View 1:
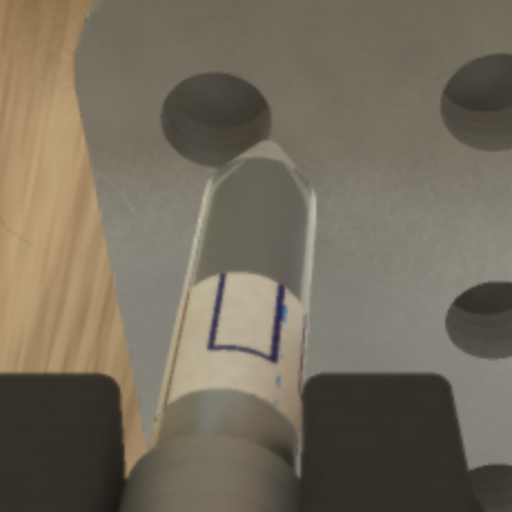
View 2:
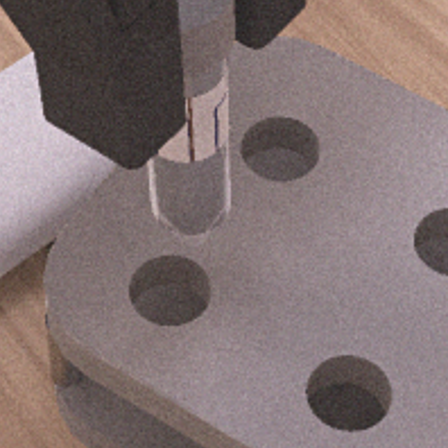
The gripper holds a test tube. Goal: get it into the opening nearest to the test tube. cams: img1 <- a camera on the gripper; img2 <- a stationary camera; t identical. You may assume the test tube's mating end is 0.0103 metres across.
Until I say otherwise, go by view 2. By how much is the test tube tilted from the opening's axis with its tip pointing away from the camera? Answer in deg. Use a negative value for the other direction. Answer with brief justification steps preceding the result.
Tip at (193, 238)
30 mm back along its center line: (185, 108)
If it were straight, that would be at (196, 104)
The difference has a component of 4.2 px toward the camera
At about 6.75 px/mm, that's 4.2 / 6.75 = 0.6 mm
Its rear end leans asin(0.6 / 30) = 1° that way, so its tip points away from the camera
So: 1
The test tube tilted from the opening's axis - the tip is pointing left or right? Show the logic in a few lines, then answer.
Tip at (193, 238)
30 mm back along its center line: (185, 108)
If it were straight, that would be at (196, 104)
The difference has a component of 10.8 px left
At about 8.36 px/mm, that's 10.8 / 8.36 = 1.3 mm
Its rear end leans asin(1.3 / 30) = 2° that way, so its tip points right
So: Right
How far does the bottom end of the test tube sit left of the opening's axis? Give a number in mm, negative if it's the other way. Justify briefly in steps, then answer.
Tip at (193, 238), opening at (170, 290)
Gap along the axis ≈ 6.1 mm
Pushed straight in, it lands at (192, 262)
Its miss has a component of 22.2 px right
Scale that way ≈ 7.4 px/mm
Offset = 22.2 / 7.4 = 3.0 mm
So: -3.0
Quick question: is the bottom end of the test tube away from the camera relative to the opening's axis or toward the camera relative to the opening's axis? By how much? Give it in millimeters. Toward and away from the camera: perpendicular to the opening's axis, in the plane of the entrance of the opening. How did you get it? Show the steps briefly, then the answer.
View 2: tip at (193, 238), opening at (170, 290)
View 1: tip at (267, 151), opening at (216, 121)
Let g be the gap along the axis, d the offset away from view 2's camera, and s the offset to the right in view 2
s ≈ 3.0 mm
In view 2 it looks 6.9 mm out along the axis: 0.51 g + 0.86 d - 0.01 s = 6.9
In view 1 it looks 2.3 mm out along the axis: 0.53 g - 0.61 d + 0.59 s = 2.3
Solving: g = 6.1 mm, d = 4.4 mm
So: 4.4 mm away
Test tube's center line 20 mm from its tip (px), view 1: (249, 278)
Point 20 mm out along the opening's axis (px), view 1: (201, 240)
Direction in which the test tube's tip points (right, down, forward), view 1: [0.08, -0.53, 0.85]
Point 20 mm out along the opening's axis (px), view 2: (170, 208)
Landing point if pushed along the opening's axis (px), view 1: (269, 118)
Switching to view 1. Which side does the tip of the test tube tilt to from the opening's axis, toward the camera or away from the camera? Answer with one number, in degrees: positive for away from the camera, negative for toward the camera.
1
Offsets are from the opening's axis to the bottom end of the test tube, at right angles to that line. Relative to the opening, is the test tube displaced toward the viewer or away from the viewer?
Toward the viewer
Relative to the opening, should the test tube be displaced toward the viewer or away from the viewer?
Away from the viewer
